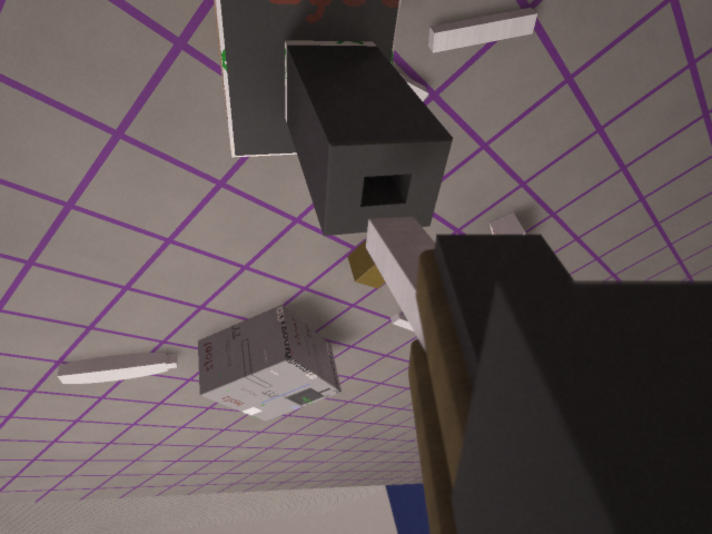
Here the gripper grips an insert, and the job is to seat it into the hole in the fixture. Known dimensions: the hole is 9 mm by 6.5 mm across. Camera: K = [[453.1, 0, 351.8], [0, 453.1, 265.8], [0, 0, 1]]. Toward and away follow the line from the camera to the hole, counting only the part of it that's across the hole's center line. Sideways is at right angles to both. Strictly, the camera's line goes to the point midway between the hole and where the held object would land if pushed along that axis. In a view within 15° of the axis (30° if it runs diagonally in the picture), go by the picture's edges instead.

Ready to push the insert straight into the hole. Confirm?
Not yet. Swing the insert's tail end 5.3° left and 9.7° to the far side, pivoting on its tip. Twist it 2.1° counterclockwise, as seen from its tail end. Move the insert 2.7 mm right and 0.8 mm to the near side. Then slide it straight in.
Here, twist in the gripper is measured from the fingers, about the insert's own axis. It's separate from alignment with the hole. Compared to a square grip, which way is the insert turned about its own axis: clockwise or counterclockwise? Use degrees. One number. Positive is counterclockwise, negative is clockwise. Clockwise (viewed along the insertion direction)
-4.5
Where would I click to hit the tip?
[389, 232]
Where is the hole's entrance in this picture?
[385, 190]
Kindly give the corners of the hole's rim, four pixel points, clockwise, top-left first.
[364, 176], [412, 173], [405, 203], [360, 206]
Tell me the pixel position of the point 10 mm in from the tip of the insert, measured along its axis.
[410, 262]
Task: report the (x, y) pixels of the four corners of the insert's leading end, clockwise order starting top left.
[368, 218], [413, 216], [408, 244], [365, 247]
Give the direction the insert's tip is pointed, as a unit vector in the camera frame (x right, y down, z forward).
[-0.26, -0.53, 0.81]
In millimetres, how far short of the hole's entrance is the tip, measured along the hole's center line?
9.3 mm
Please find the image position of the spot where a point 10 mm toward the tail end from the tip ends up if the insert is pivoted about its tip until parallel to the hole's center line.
[409, 272]
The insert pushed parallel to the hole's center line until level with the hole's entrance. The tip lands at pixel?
[374, 200]
